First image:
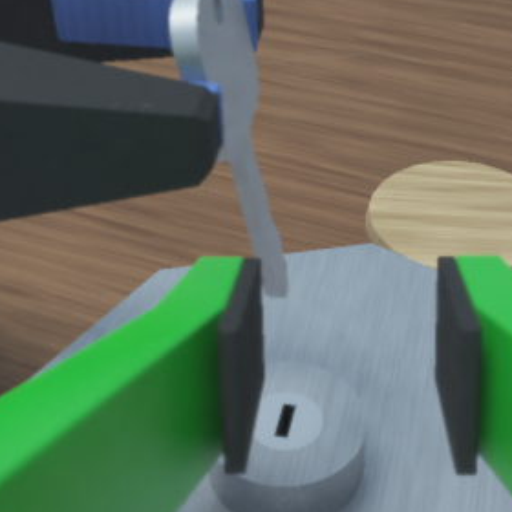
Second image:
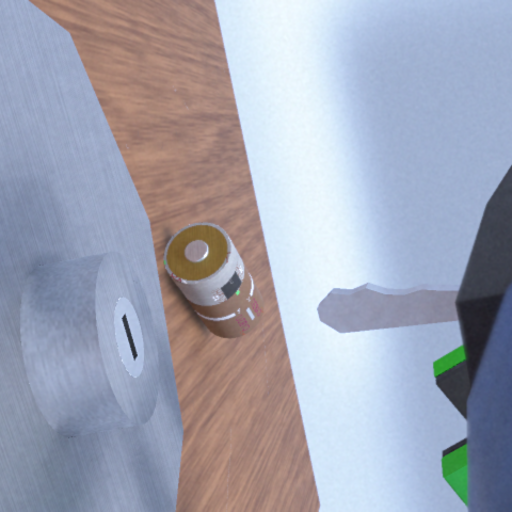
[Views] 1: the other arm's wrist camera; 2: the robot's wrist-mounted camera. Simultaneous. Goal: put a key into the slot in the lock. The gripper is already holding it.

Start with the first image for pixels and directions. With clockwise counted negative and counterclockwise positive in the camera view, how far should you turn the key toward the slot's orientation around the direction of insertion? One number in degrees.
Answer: -3.4°
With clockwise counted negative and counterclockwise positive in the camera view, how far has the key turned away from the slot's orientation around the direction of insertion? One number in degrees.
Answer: +3.4°
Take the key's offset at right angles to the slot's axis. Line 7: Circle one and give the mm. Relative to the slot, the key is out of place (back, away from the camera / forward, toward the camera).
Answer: Forward, toward the camera, 1.7 mm
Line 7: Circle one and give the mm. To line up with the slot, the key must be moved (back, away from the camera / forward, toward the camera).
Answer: Back, away from the camera, 1.7 mm
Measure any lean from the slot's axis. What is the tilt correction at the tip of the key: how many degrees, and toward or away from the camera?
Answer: 2.4° away from the camera
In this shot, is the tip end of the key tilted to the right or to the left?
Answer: It's tilted to the right.
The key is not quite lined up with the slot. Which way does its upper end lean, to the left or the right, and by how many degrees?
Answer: To the left, 10.5°
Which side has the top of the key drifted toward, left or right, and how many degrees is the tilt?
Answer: Left, 10.5°
